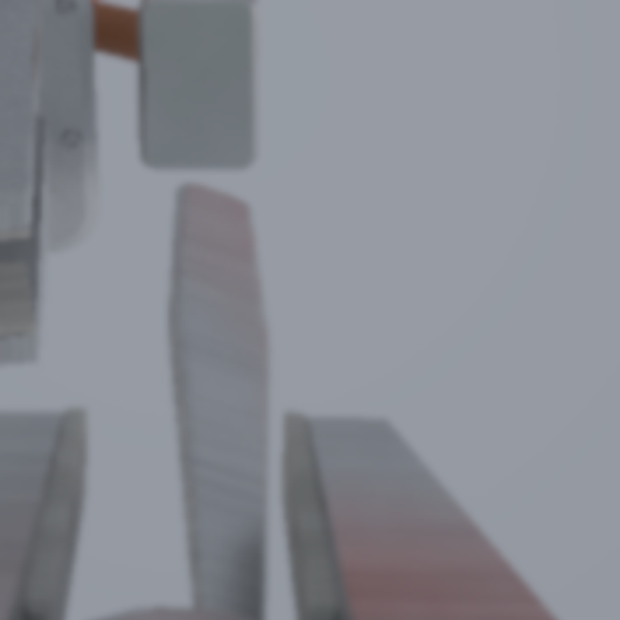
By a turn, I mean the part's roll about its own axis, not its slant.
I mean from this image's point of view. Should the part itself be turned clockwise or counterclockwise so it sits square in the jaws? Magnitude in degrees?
19° counterclockwise
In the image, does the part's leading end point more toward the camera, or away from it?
Away
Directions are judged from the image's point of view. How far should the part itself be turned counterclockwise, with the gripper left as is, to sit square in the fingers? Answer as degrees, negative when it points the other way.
19
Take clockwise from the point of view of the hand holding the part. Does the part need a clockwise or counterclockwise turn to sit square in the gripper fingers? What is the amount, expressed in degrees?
19° counterclockwise
